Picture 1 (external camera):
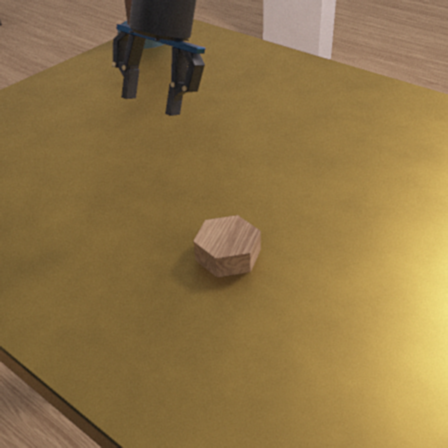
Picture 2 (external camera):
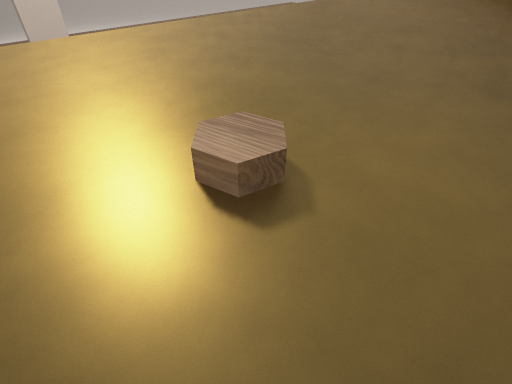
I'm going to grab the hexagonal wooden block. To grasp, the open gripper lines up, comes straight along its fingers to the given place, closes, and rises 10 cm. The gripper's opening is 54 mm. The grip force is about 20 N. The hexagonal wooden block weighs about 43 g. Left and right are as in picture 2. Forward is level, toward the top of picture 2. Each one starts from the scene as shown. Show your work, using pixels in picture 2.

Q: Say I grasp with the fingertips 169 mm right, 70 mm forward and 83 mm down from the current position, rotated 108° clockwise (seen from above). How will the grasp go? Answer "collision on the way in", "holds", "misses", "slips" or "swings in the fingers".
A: Open fingertips: (277, 111) and (316, 146)
Their height above the table: 21 mm
Way in: clear.
Between the pads: nothing. They close 2 mm to the side of it.
Answer: misses

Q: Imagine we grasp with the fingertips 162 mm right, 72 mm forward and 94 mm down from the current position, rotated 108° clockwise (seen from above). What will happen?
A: Open fingertips: (268, 124) and (304, 159)
Their height above the table: 9 mm
Way in: clear.
The fingers overlap it by 9 mm from their tips.
They meet a corner or a slope.
That's too steep for friction to hold.
Answer: It slips out as the fingers close.
